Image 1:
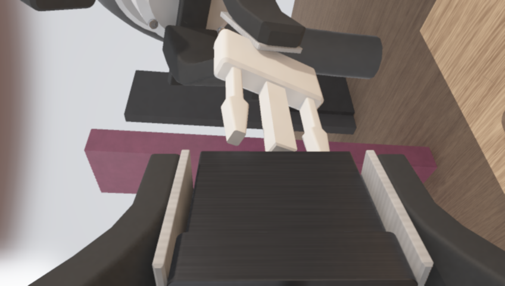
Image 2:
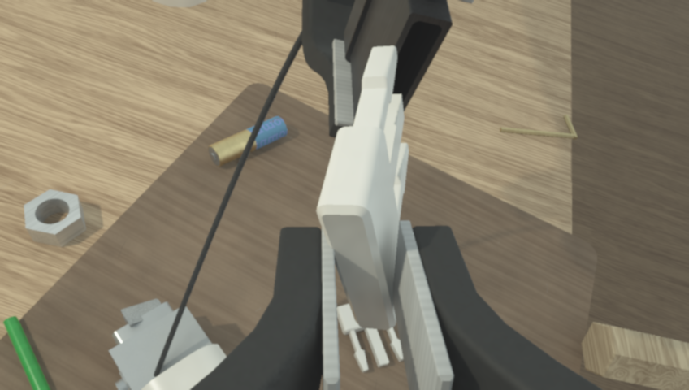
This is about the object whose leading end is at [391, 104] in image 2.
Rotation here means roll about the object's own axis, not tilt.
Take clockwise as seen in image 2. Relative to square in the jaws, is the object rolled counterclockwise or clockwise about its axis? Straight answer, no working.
counterclockwise
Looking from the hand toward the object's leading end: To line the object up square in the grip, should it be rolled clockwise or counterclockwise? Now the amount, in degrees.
13° clockwise
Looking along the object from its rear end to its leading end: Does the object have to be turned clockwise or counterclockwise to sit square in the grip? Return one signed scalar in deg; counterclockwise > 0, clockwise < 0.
-13
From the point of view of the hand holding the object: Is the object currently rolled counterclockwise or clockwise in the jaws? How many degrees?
13° counterclockwise
